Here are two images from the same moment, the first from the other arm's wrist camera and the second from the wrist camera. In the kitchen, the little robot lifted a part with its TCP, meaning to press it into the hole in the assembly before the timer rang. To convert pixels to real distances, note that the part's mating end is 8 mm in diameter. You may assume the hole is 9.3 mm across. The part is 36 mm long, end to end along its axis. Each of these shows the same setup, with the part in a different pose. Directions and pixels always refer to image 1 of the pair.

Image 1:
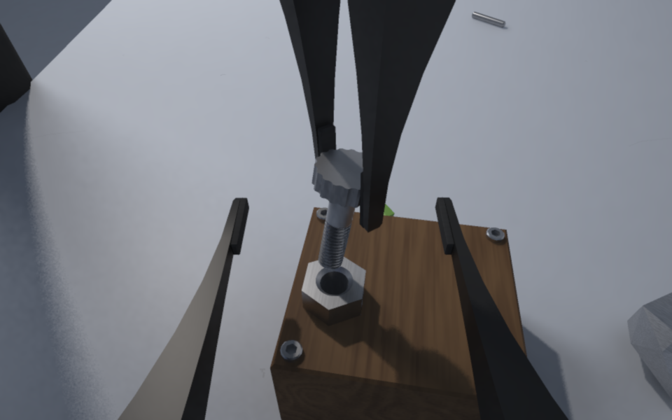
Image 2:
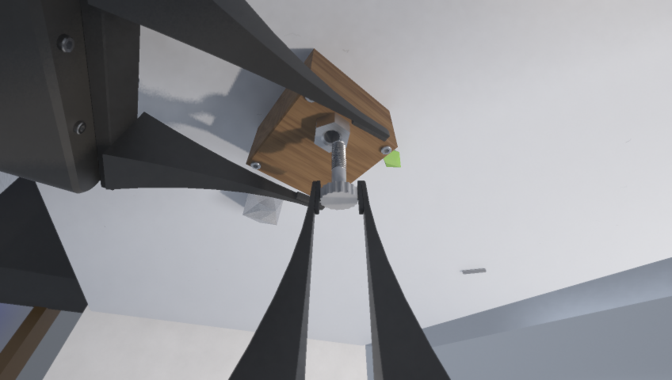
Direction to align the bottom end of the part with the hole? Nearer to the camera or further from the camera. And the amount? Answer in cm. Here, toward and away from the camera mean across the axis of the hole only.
nearer, 0.4 cm
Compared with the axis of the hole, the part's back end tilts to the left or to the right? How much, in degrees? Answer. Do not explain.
right, 8°
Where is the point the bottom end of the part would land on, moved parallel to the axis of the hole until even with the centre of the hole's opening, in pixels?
[330, 271]

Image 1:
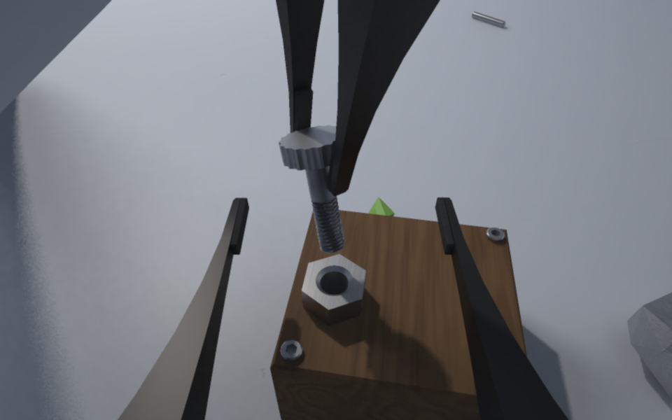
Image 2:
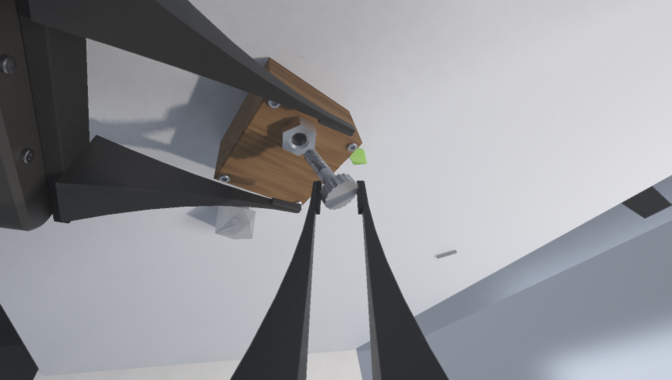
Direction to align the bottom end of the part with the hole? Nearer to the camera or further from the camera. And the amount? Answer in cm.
nearer, 0.5 cm
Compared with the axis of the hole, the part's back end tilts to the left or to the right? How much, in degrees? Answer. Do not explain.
left, 9°
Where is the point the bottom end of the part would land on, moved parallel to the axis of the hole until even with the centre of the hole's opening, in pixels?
[332, 267]

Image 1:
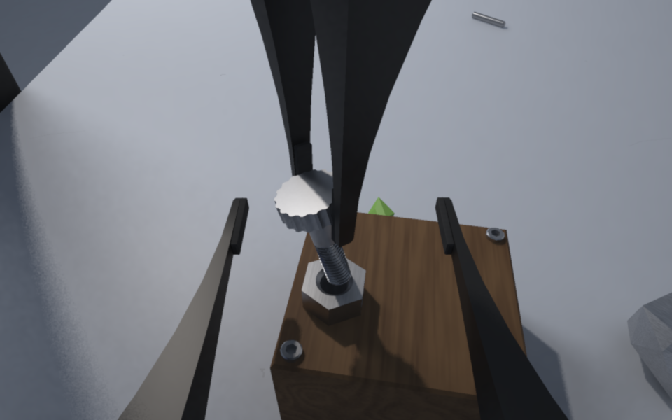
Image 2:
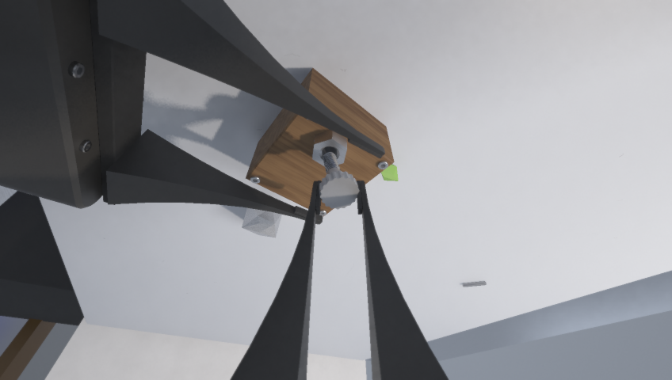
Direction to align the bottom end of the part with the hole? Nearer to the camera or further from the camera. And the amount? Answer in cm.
nearer, 0.1 cm
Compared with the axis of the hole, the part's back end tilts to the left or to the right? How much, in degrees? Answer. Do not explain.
left, 14°
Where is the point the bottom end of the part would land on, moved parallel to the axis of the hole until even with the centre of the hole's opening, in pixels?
[339, 278]
